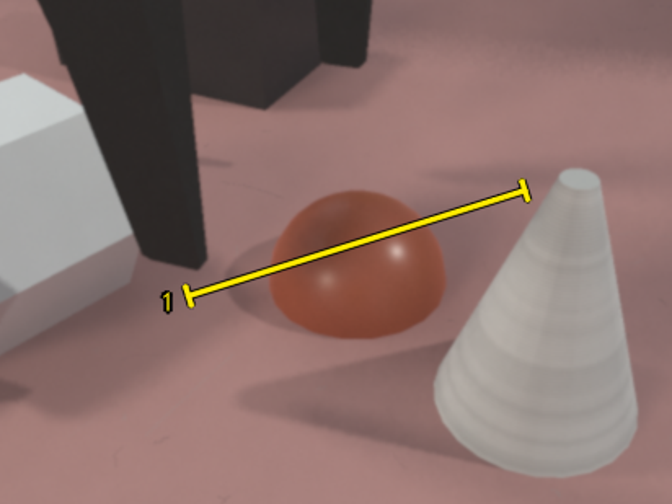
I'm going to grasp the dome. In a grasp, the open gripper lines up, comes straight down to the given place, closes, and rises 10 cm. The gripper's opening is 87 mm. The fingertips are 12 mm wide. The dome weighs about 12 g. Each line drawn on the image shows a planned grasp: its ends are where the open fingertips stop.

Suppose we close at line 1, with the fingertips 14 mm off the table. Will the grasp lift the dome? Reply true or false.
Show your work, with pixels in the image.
Open fingertips: (188, 295) and (524, 190)
Way in: clear.
The fingers overlap it by 8 mm from their tips.
They meet a corner or a slope.
That's too steep for friction to hold.
Answer: false
